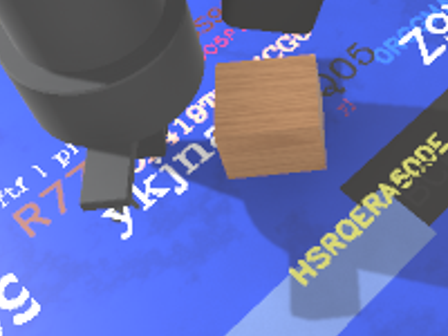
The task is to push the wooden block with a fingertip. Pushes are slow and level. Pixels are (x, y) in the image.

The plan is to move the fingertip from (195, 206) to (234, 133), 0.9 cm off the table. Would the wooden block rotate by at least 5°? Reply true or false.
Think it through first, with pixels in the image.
In the image, it goes mostly up.
The center of mass is at (271, 116). Projected to the push's height, it's at (274, 126).
The push's line passes left of the center of mass.
Pushing up, left of the center of mass, turns it clockwise.
Answer: true
